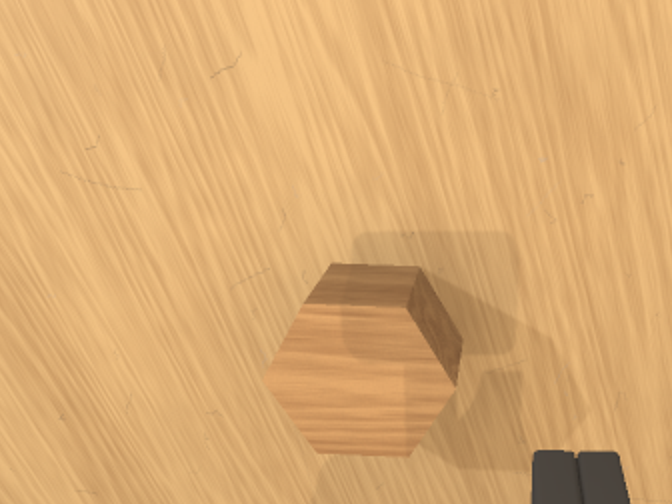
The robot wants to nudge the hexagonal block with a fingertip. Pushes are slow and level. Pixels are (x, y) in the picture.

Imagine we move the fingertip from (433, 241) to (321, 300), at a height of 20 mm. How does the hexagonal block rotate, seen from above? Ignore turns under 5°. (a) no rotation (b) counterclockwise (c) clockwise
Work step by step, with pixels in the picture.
In the picture, it goes mostly left.
The center of mass is at (369, 358).
The push's line passes above the center of mass.
Pushing left, above the center of mass, turns it counterclockwise.
Answer: b
